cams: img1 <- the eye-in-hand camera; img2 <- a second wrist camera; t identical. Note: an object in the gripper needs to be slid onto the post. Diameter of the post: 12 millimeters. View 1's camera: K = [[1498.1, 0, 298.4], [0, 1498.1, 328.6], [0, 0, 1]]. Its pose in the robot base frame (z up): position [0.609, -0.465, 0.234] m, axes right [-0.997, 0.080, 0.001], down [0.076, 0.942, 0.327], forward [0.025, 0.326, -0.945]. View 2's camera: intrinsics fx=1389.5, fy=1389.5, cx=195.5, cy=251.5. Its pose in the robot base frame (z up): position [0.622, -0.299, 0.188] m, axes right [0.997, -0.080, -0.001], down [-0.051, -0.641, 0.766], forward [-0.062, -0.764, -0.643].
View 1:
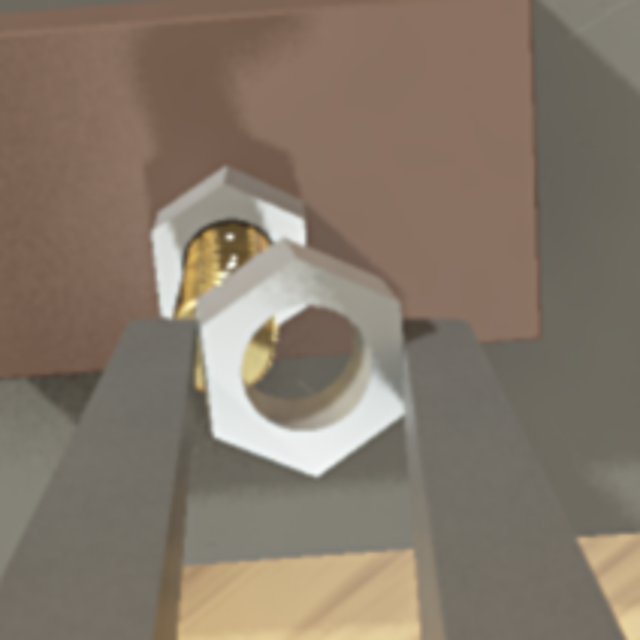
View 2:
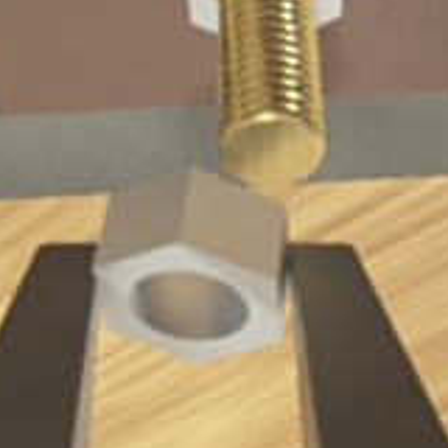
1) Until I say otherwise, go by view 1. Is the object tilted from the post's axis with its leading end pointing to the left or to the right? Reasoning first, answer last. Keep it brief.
Leading end at [292, 340]
10 mm back along its center line: [306, 368]
If it were straight, that would be at [292, 374]
The difference has a component of 13.5 px to the right
At about 10.32 px/mm, that's 13.5 / 10.32 = 1.3 mm
Its back end leans asin(1.3 / 10) = 7° that way, so its leading end points to the left
Final answer: left

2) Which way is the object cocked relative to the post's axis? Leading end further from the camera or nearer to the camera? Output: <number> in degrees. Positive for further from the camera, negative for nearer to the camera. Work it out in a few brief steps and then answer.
Leading end at [292, 340]
10 mm back along its center line: [306, 368]
If it were straight, that would be at [292, 374]
The difference has a component of 6.6 px nearer to the camera
At about 9.66 px/mm, that's 6.6 / 9.66 = 0.7 mm
Its back end leans asin(0.7 / 10) = 4° that way, so its leading end points further from the camera
Final answer: 4

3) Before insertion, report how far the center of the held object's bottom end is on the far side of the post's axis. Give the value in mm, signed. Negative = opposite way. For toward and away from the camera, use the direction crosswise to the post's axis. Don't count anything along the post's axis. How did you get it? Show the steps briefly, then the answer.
View 1: leading end at [292, 340], post at [220, 345]
View 2: leading end at [201, 230], post at [272, 153]
Let g be the gap along the axis, d the offset away from view 1's camera, and s the offset to the right in view 1
s ≈ 7.6 mm
In view 1 it looks -1.5 mm out along the axis: 0.34 g + 0.94 d - 0.06 s = -1.5
In view 2 it looks 8.0 mm out along the axis: 0.72 g - 0.69 d - 0.11 s = 8.0
Solving: g = 8.3 mm, d = -4.1 mm
Final answer: -4.1

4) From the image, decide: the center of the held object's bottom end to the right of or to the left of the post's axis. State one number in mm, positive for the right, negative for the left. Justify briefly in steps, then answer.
Leading end at [292, 340], post at [220, 345]
Gap along the axis ≈ 8.3 mm
Pushed straight on, it lands at [292, 314]
Its miss has a component of 69.6 px to the right
Scale that way ≈ 9.19 px/mm
Offset = 69.6 / 9.19 = 7.6 mm
Final answer: 7.6
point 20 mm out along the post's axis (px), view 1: [210, 415]
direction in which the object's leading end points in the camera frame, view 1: [-0.14, -0.27, 0.95]
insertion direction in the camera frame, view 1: [0.00, -0.33, 0.94]
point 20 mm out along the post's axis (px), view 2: [279, 294]
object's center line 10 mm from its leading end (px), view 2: [189, 305]
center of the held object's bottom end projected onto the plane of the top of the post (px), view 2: [201, 175]

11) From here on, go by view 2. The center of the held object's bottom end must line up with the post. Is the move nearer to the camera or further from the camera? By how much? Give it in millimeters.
nearer, 3.2 mm
